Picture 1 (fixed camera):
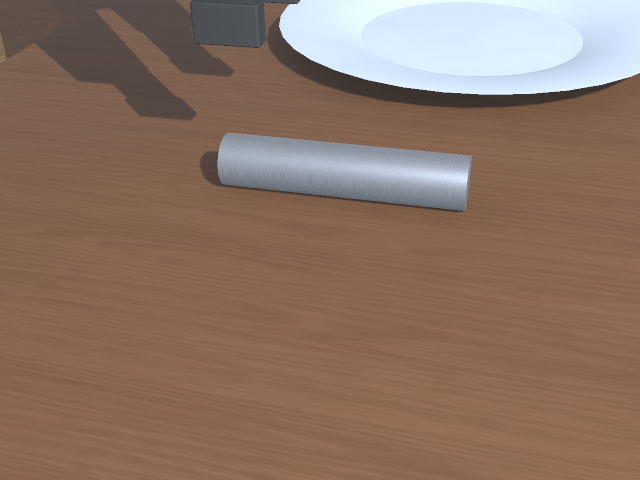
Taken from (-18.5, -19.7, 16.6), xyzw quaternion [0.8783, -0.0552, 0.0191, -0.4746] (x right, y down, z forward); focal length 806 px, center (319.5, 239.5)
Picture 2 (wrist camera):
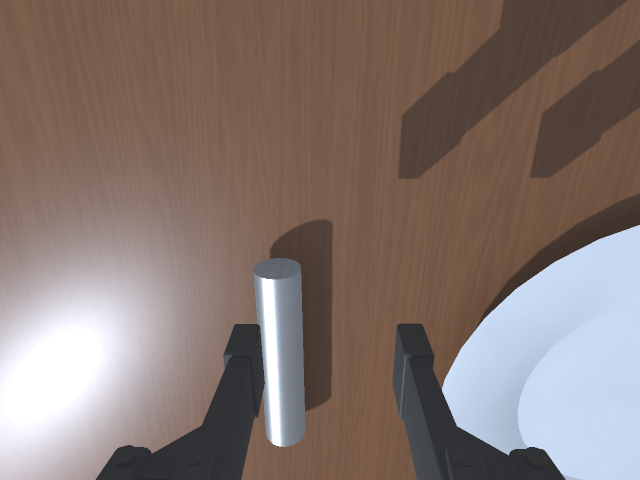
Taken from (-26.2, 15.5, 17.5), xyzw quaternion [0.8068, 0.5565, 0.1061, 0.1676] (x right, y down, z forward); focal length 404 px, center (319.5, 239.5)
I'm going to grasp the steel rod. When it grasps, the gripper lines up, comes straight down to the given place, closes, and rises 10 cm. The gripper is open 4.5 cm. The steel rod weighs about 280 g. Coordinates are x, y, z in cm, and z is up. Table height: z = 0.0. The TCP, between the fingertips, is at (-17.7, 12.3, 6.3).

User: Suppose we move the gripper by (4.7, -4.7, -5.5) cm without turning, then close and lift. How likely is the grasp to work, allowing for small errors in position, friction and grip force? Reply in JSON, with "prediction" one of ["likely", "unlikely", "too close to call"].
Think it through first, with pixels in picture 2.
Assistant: Open fingertips: (232, 379) and (317, 379)
Their height above the table: 0.8 cm
Way in: clear.
The fingers overlap it by 1.4 cm from their tips.
Width at the pads: 2.1 cm
Once gripped, the pads press on it head-on.
Weight: about 280 g
Center of mass: (281, 356), 1.7 cm horizontally from the middle of where it's gripped
The pads can hold that.
Answer: {"prediction": "likely"}

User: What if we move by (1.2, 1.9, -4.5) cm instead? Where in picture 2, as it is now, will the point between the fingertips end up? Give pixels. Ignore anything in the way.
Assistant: (377, 297)

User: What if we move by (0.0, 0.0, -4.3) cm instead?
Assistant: (327, 291)
